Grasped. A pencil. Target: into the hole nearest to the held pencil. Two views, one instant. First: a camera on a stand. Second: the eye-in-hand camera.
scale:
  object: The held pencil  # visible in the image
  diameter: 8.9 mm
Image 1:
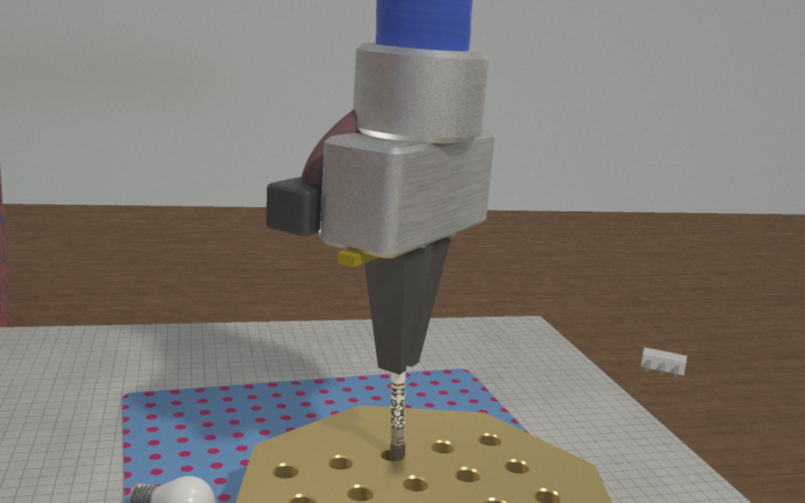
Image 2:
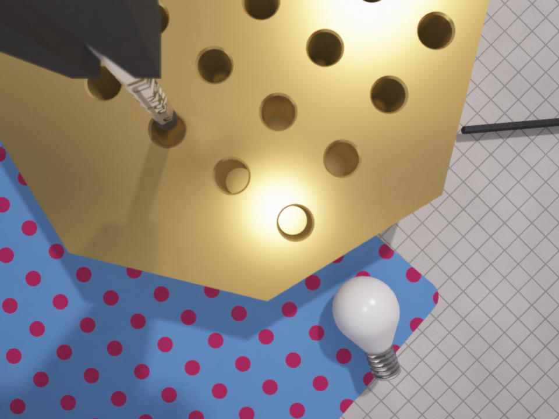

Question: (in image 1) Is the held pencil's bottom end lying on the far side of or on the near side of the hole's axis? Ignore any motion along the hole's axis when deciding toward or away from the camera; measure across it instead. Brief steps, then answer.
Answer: Image 1: leading end at [397, 455], hole at [392, 454]
Image 2: leading end at [167, 119], hole at [167, 129]
Let g be the gap along the axis, d the offset away from image 1's camera, and s the offset to the right in image 1
s ≈ 3.1 mm
In image 1 it looks -0.5 mm out along the axis: 0.87 g + 0.5 d = -0.5
In image 2 it looks -3.1 mm across the axis (down is positive): 0.9 d - 0.43 s = -3.1
Solving: g = 0.6 mm, d = -2.0 mm
=> near side
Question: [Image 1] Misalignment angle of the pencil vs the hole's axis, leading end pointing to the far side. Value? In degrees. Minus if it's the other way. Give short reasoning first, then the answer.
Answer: Leading end at [397, 455]
50 mm back along its center line: [398, 382]
If it were straight, that would be at [404, 378]
The difference has a component of 4.3 px to the near side
At about 0.74 px/mm, that's 4.3 / 0.74 = 5.8 mm
Its back end leans asin(5.8 / 50) = 7° that way, so its leading end points to the far side
=> +7
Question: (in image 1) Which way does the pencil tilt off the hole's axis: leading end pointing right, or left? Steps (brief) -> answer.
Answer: Leading end at [397, 455]
50 mm back along its center line: [398, 382]
If it were straight, that would be at [404, 378]
The difference has a component of 5.4 px left
At about 1.74 px/mm, that's 5.4 / 1.74 = 3.1 mm
Its back end leans asin(3.1 / 50) = 4° that way, so its leading end points right
=> right
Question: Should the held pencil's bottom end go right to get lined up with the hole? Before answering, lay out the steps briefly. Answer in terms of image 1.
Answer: Leading end at [397, 455], hole at [392, 454]
Gap along the axis ≈ 0.6 mm
Pushed straight in, it lands at [397, 456]
Its miss has a component of 5.2 px right
Scale that way ≈ 1.68 px/mm
Offset = 5.2 / 1.68 = 3.1 mm
=> no
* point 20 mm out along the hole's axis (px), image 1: [395, 424]
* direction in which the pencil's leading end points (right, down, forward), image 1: [0.00, 0.93, 0.38]
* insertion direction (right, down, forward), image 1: [-0.07, 0.96, 0.27]
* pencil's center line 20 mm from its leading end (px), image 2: [156, 105]
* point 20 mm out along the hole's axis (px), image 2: [148, 115]
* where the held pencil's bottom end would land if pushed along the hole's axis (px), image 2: [167, 120]
